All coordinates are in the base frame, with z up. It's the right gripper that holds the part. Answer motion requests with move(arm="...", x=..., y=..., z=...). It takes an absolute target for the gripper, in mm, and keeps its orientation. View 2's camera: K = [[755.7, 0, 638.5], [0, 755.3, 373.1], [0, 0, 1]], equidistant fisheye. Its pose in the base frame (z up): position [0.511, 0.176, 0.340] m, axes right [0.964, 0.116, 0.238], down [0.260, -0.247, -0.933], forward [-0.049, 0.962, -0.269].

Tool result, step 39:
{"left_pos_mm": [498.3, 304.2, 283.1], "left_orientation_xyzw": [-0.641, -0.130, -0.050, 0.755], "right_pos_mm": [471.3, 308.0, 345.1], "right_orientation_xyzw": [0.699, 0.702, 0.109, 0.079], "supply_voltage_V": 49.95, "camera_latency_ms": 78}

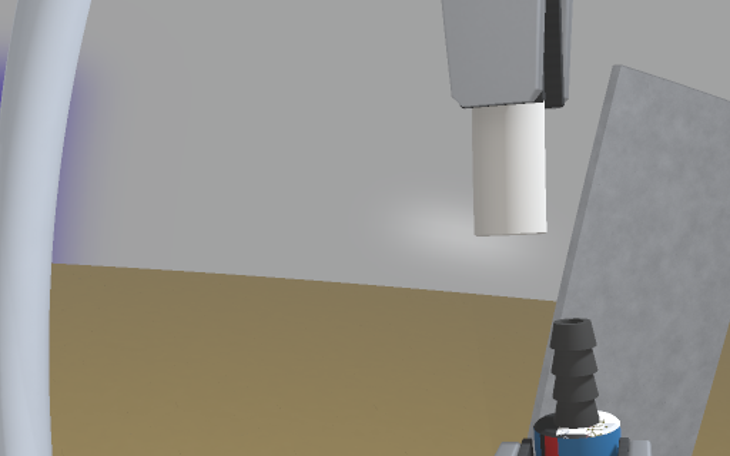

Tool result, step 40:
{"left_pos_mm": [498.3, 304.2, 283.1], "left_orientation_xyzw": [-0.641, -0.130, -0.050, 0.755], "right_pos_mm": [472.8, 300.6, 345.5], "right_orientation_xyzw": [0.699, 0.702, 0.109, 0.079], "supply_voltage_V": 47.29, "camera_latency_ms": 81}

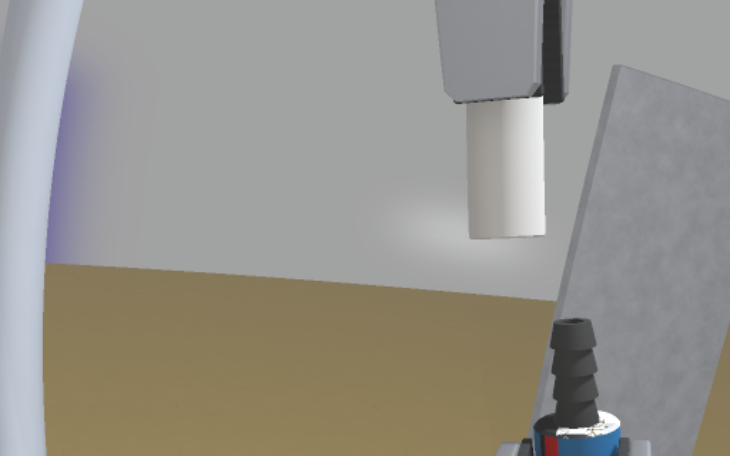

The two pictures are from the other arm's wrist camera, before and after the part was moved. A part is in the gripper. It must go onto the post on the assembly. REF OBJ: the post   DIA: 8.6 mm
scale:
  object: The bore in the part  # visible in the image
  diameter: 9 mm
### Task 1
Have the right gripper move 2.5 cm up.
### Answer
move(arm="right", x=472.8, y=300.6, z=370.5)
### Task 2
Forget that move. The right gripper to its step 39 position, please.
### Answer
move(arm="right", x=471.3, y=308.0, z=345.1)
